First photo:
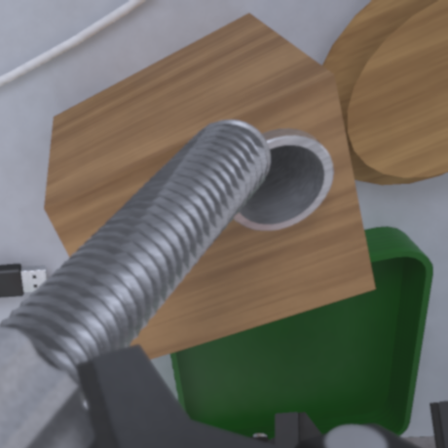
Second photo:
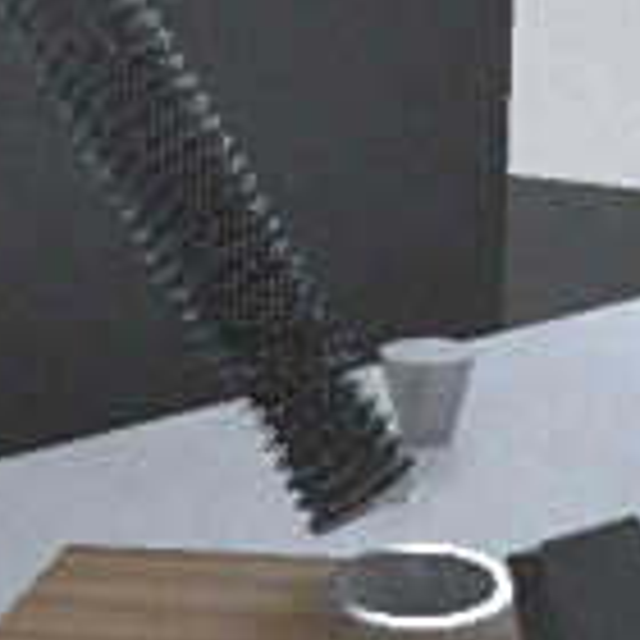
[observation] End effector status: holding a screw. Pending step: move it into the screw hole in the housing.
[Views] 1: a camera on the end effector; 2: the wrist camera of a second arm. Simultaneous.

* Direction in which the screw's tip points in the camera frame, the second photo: [0.51, 0.85, 0.13]
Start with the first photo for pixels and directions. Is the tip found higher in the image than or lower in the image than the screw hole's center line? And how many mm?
Higher, 9 mm
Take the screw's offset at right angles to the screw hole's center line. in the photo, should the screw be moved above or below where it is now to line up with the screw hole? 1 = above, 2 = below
2
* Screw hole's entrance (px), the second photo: (419, 582)
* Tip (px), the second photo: (368, 503)
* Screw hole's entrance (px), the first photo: (278, 186)
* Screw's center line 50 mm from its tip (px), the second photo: (188, 200)
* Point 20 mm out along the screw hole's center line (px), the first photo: (301, 221)
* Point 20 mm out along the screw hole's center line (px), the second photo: (420, 442)
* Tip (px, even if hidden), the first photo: (229, 158)
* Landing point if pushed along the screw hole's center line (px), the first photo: (225, 150)
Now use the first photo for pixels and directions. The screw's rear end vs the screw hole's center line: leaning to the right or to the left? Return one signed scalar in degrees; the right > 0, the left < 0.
-31
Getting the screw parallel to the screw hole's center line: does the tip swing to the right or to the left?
Left
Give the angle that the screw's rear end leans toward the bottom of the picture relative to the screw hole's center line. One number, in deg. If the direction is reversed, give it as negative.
+9
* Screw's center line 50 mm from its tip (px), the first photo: (130, 266)
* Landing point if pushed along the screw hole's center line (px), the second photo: (368, 534)
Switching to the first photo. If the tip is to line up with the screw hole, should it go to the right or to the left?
Right
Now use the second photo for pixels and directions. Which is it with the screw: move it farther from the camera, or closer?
Move it closer to the camera, 16 mm.
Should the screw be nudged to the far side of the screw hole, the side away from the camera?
No
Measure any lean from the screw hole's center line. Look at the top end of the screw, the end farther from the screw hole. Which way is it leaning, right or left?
Left
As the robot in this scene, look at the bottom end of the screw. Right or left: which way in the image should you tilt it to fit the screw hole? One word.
left
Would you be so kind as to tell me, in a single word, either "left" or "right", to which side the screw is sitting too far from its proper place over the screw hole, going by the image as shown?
left
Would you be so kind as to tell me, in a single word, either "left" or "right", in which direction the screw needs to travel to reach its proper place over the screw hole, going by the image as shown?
right
